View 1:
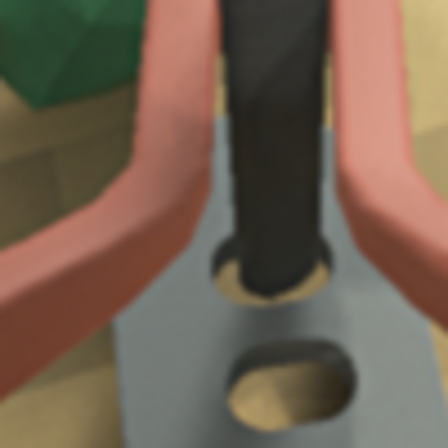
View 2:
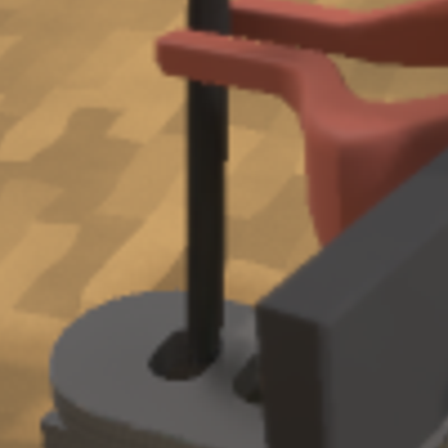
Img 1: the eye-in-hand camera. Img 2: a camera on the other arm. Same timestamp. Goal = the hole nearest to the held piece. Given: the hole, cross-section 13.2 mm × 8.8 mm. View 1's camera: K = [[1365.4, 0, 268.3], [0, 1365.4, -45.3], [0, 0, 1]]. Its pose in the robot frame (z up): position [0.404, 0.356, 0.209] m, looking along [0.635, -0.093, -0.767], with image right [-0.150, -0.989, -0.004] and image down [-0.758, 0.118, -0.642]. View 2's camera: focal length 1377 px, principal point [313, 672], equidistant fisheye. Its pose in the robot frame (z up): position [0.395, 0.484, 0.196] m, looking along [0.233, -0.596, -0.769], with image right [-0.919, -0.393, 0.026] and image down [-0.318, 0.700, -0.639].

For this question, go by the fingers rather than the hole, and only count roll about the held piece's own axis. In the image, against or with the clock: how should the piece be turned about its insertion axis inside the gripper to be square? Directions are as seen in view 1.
with the clock
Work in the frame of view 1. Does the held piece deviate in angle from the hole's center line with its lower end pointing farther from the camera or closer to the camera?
farther
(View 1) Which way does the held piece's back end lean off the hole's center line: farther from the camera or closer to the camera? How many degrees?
closer, 2 degrees
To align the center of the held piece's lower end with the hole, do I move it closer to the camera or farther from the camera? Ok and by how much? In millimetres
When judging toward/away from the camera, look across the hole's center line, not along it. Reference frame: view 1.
farther, 2.6 mm
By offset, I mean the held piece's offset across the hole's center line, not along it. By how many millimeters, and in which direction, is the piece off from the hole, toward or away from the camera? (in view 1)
2.6 mm toward the camera
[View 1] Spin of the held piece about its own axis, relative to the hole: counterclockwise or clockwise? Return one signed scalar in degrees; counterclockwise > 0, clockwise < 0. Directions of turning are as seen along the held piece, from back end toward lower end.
16
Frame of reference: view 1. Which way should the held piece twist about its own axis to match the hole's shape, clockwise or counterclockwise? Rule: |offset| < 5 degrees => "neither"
clockwise
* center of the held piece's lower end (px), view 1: [279, 283]
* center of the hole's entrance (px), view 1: [272, 263]
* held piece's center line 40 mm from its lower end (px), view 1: [275, 76]
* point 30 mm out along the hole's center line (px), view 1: [271, 104]
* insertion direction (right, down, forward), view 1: [0.00, 0.64, 0.77]
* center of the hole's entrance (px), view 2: [186, 353]
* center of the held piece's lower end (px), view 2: [205, 353]
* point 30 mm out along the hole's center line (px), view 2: [179, 169]
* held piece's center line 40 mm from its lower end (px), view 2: [207, 103]
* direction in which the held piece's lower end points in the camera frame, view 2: [-0.06, 0.62, 0.79]
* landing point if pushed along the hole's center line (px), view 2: [205, 356]
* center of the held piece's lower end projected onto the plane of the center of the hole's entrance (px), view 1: [279, 286]
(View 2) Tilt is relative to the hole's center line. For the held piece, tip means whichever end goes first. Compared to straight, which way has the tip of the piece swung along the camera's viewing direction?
Away from the camera
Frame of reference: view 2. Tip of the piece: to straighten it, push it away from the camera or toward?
Toward
